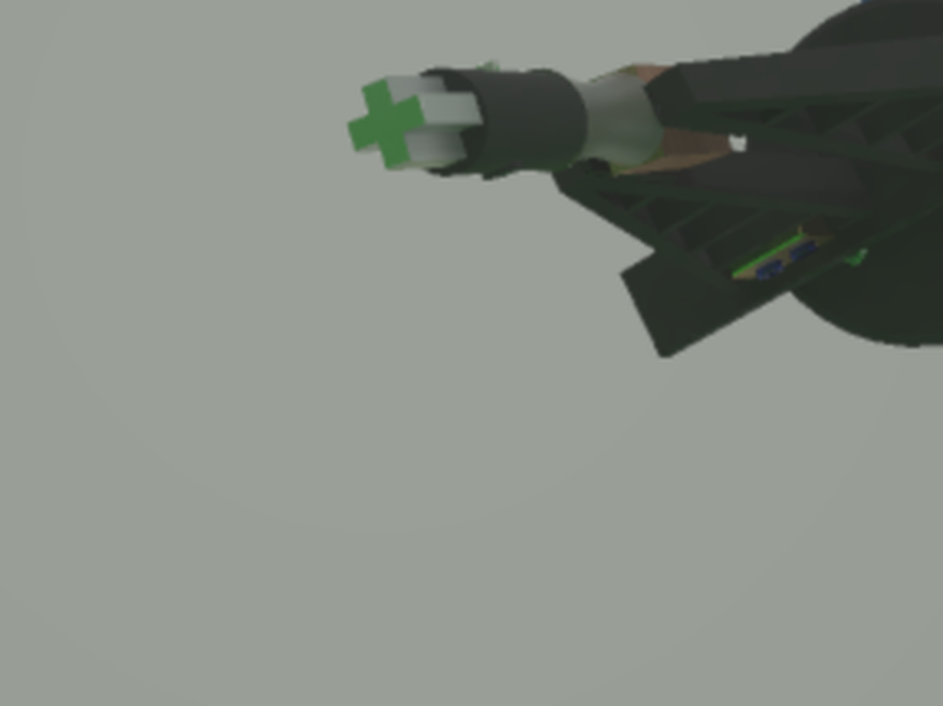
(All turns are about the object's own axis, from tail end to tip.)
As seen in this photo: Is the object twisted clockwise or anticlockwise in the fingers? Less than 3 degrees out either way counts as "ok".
clockwise
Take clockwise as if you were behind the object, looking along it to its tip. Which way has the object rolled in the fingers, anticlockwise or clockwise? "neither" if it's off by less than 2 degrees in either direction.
anticlockwise
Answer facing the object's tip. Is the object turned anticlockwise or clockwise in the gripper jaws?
clockwise
